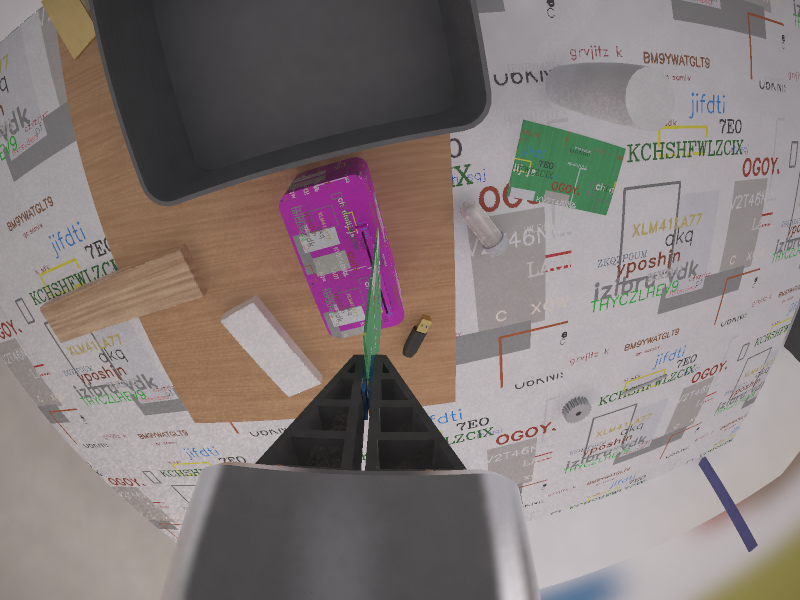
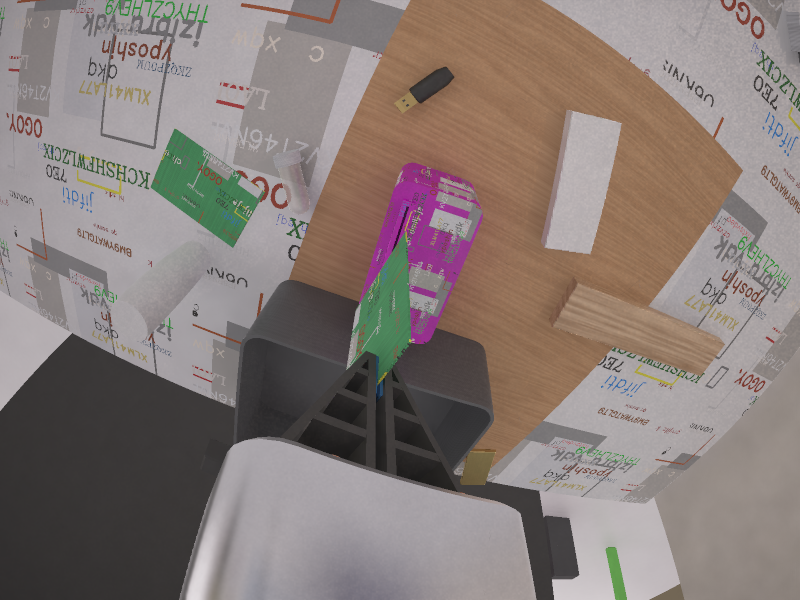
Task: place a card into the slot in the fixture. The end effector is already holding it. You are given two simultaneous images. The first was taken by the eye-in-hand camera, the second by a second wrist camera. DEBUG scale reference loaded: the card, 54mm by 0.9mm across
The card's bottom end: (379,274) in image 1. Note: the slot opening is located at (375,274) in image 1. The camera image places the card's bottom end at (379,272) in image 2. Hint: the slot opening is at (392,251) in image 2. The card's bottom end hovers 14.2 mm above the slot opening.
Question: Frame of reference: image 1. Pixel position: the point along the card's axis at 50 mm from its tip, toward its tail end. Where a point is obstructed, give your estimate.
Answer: (374,333)
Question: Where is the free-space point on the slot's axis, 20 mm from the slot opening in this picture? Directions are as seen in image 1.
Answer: (376,292)
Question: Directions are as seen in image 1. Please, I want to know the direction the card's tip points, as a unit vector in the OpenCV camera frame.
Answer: [0.00, -0.54, 0.84]
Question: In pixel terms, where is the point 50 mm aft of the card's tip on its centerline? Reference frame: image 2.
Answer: (374,331)
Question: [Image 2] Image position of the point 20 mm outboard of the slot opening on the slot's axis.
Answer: (389,268)
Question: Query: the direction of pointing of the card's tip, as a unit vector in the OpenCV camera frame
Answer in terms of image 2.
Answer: [0.00, -0.54, 0.84]
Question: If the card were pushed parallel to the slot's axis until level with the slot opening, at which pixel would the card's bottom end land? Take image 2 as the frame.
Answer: (383,260)
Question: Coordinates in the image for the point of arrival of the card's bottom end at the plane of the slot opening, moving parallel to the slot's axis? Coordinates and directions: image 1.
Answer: (378,262)
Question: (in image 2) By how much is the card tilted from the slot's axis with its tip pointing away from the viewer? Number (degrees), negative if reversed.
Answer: 0
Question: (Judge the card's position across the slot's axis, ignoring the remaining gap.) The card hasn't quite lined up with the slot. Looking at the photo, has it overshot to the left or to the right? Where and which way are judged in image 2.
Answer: It has overshot to the left.
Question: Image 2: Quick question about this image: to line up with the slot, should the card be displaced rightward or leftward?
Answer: It should be displaced rightward.
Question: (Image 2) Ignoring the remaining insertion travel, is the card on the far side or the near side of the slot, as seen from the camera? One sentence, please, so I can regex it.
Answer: It is on the far side.
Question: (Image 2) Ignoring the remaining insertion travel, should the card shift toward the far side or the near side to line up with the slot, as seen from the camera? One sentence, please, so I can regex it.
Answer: It should shift toward the near side.
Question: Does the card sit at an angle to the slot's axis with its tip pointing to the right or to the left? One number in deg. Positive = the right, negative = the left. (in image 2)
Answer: -5
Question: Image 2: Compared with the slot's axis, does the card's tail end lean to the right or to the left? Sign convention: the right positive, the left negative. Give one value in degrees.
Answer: 5
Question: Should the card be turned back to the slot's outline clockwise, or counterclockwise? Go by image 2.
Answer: counterclockwise
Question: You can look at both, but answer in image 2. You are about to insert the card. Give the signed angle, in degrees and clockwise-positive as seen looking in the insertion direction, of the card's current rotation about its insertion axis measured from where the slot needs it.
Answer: +13°
